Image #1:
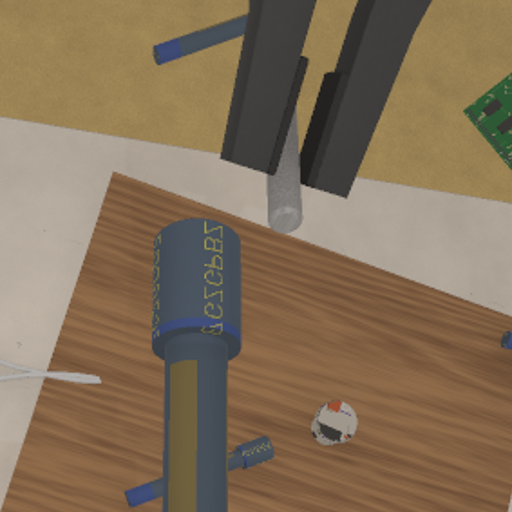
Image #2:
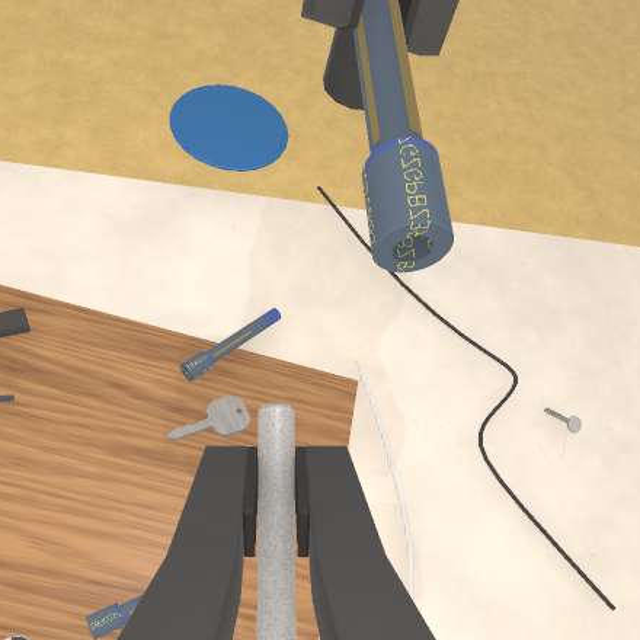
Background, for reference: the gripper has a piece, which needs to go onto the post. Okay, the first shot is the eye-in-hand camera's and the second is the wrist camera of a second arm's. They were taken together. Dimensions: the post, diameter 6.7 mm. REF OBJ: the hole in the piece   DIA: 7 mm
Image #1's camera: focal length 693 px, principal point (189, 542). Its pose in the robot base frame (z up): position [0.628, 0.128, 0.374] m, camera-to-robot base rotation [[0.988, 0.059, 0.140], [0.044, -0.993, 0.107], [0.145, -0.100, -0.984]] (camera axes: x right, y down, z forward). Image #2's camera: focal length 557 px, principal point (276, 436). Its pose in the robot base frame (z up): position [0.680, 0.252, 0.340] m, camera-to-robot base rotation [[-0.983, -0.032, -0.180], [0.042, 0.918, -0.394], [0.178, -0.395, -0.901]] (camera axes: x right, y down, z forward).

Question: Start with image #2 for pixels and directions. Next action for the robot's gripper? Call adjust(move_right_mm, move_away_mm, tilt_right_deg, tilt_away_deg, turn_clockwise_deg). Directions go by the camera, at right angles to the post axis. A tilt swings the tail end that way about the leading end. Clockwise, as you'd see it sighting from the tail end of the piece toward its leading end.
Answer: adjust(-24.7, 10.7, 4, -8, 0)
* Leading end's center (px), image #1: (197, 244)
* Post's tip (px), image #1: (285, 223)
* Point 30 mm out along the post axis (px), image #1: (291, 354)
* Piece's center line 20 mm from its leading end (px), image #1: (196, 364)
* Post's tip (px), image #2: (276, 406)
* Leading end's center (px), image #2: (412, 249)
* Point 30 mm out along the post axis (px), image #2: (276, 257)
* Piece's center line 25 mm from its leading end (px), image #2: (394, 136)
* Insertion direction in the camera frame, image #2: [0.00, 0.98, -0.18]
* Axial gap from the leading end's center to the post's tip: 24 mm
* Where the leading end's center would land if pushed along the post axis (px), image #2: (419, 387)
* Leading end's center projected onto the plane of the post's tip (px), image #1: (198, 129)
